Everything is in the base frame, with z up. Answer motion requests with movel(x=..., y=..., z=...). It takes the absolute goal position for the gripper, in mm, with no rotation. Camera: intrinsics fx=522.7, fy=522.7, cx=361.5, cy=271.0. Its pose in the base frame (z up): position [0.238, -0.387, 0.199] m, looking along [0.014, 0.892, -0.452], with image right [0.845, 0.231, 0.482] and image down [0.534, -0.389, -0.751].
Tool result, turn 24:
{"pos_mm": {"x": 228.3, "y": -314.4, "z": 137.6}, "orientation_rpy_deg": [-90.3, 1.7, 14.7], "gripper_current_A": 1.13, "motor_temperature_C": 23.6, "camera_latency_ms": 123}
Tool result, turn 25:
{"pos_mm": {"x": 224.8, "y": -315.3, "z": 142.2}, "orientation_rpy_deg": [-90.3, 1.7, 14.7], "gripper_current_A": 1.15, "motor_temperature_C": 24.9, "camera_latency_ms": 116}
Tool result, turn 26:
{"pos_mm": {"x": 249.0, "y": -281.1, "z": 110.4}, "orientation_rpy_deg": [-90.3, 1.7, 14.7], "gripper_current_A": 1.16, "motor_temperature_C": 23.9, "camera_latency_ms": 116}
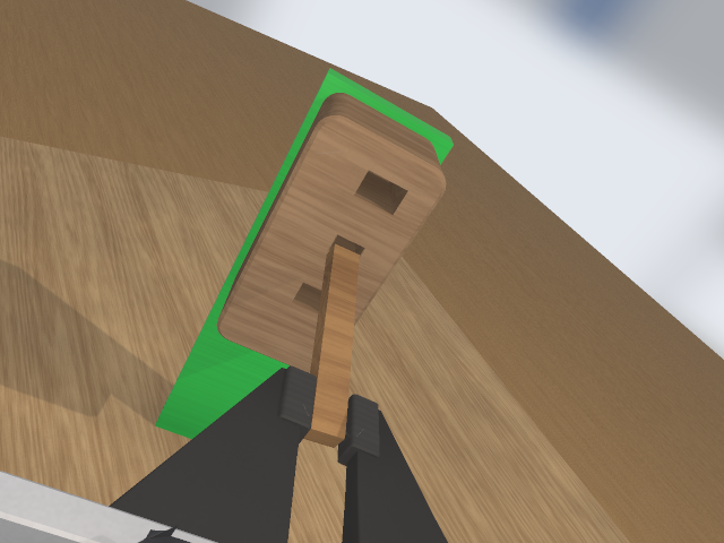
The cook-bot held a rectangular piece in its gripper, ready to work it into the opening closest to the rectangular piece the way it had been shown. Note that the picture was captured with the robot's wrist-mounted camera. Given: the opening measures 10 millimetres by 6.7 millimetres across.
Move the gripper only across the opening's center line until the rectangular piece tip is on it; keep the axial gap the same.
movel(x=250.2, y=-280.8, z=110.1)
